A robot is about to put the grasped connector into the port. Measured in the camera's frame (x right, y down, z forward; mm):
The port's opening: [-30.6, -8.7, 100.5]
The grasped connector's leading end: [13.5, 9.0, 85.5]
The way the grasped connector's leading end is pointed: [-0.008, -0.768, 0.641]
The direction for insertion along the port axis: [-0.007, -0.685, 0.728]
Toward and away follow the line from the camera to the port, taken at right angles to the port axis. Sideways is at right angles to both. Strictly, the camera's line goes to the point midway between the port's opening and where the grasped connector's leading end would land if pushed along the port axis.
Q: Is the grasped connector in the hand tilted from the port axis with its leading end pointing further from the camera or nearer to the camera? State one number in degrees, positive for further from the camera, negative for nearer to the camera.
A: -6.8
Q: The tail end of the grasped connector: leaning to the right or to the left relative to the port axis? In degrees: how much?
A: 0.9 degrees right
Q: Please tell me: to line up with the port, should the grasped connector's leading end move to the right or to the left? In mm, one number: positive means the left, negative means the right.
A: 44.0
